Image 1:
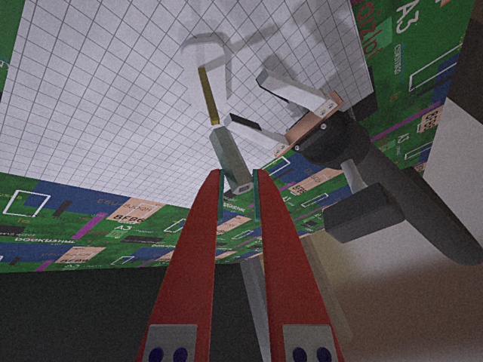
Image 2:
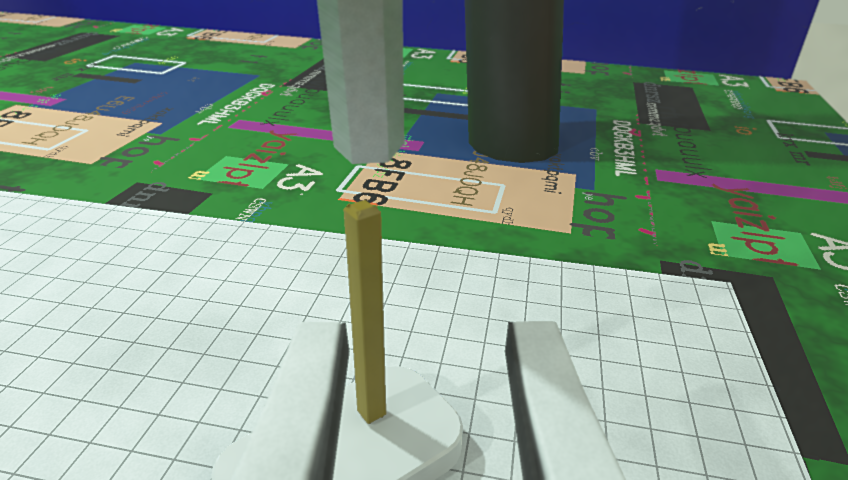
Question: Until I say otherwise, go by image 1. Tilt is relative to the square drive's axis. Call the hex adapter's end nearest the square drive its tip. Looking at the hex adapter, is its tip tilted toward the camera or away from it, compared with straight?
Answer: toward
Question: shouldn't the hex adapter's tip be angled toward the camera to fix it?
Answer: no
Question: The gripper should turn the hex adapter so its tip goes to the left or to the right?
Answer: So the tip goes to the right.
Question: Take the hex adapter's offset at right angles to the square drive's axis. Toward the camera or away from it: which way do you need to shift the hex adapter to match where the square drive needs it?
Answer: Away
